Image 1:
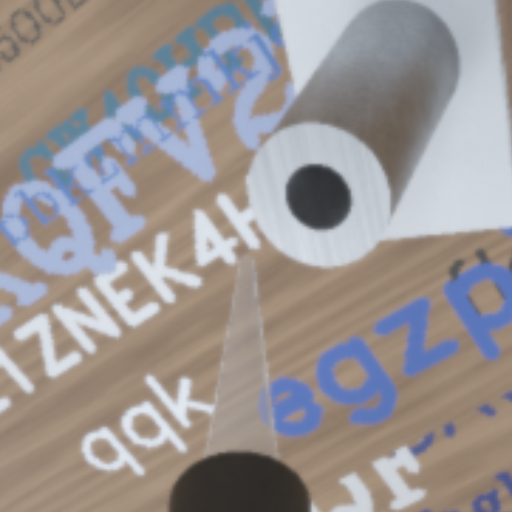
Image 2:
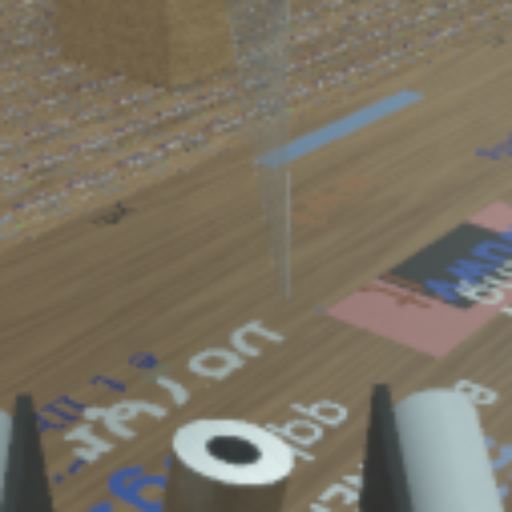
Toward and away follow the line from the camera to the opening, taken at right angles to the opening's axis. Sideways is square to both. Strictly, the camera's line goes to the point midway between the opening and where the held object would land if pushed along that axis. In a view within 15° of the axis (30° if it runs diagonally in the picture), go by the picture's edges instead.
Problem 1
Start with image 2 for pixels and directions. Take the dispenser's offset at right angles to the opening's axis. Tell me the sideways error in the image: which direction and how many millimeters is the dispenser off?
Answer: Right, 3.2 mm
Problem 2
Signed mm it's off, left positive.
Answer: -3.2 mm
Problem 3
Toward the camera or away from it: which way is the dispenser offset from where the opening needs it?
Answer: Toward
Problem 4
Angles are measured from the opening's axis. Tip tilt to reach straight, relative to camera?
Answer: 5° toward the camera.
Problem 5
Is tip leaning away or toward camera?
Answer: away
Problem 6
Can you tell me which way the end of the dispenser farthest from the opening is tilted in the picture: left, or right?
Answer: Left
